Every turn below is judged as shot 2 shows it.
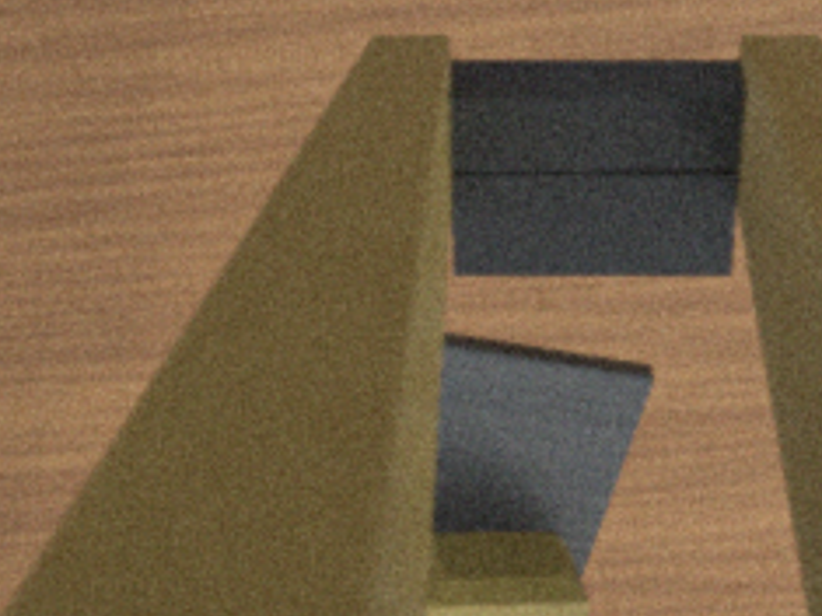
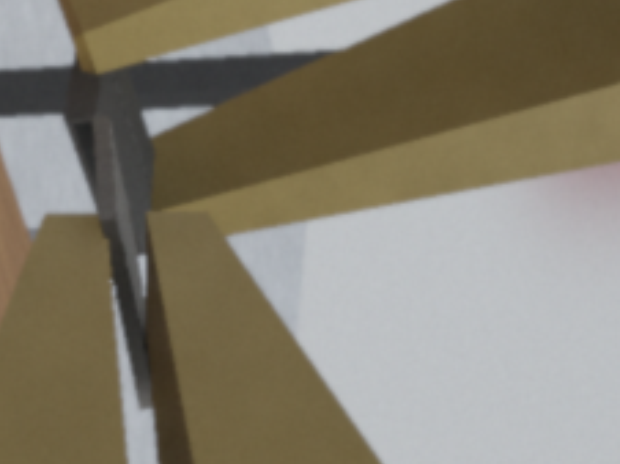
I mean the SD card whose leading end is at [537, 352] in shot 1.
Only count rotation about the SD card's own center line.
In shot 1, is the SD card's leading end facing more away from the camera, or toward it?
Toward
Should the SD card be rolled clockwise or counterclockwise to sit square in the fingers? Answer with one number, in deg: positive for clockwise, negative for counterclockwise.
11
